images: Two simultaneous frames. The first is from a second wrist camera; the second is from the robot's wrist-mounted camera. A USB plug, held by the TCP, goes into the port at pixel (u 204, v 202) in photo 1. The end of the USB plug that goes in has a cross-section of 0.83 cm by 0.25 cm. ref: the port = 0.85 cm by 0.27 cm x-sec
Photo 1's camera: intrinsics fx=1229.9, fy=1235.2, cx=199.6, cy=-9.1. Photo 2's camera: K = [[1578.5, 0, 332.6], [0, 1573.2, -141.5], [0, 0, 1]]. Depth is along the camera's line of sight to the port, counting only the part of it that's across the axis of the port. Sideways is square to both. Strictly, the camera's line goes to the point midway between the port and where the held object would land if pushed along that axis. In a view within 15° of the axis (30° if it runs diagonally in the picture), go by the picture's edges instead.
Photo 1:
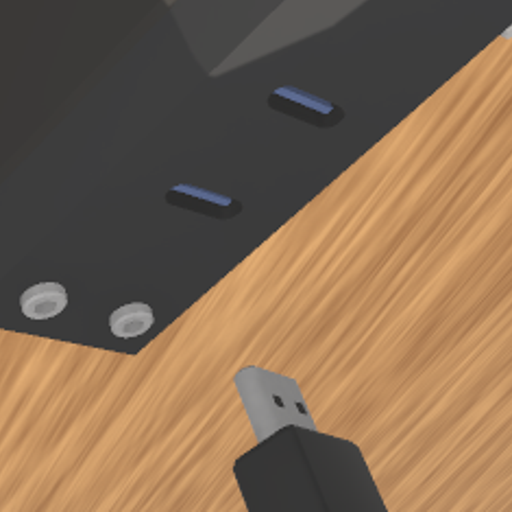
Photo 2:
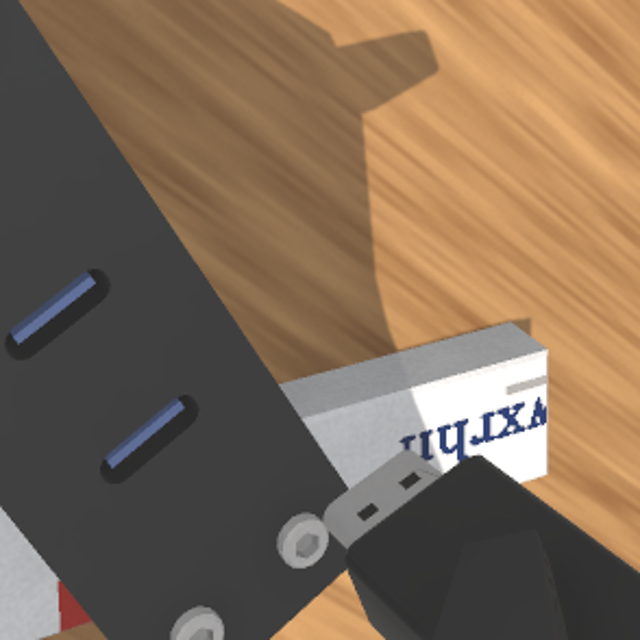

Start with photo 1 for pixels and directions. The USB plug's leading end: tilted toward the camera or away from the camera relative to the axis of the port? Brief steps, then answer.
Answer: Leading end at [264, 378]
10 mm back along its center line: [309, 486]
If it were straight, that would be at [302, 487]
The difference has a component of 1.7 px away from the camera
At about 4.73 px/mm, that's 1.7 / 4.73 = 0.4 mm
Its back end leans asin(0.4 / 10) = 2° that way, so its leading end points toward the camera
So: toward

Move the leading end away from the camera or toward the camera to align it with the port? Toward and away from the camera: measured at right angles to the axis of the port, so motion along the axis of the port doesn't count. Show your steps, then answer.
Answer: Photo 1: leading end at [264, 378], port at [204, 202]
Photo 2: leading end at [370, 489], port at [150, 439]
Let g be the gap along the axis, d the offset away from photo 1's camera, and s the offset to the right in photo 1
s ≈ -0.1 mm
In photo 1 it looks 16.0 mm out along the axis: 0.83 g + 0.56 d = 16.0
In photo 2 it looks 9.9 mm across the axis (right is positive): 0.8 d + 0.6 s = 9.9
Solving: g = 10.9 mm, d = 12.5 mm
So: toward

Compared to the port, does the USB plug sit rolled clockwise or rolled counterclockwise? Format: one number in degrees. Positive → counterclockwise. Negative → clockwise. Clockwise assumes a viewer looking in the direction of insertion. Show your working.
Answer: Across its leading end, its midline runs from [253, 385] to [275, 370]
Matched to the port, that would run from [255, 386] to [273, 370]
So it's rolled about 10° clockwise
So: -10

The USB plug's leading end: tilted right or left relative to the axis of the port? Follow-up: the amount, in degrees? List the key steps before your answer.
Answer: Leading end at [264, 378]
10 mm back along its center line: [309, 486]
If it were straight, that would be at [302, 487]
The difference has a component of 6.4 px right
At about 12.19 px/mm, that's 6.4 / 12.19 = 0.5 mm
Its back end leans asin(0.5 / 10) = 3° that way, so its leading end points left
So: 3 deg left
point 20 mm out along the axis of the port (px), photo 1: [278, 414]
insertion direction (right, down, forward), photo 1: [-0.28, -0.68, 0.68]
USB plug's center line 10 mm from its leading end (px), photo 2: [448, 557]
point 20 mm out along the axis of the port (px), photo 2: [264, 591]
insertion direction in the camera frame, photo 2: [-0.46, -0.15, 0.88]
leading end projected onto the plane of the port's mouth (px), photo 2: [303, 418]
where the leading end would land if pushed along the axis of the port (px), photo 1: [228, 274]

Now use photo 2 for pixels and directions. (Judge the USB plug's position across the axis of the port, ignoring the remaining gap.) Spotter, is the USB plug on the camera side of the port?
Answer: No
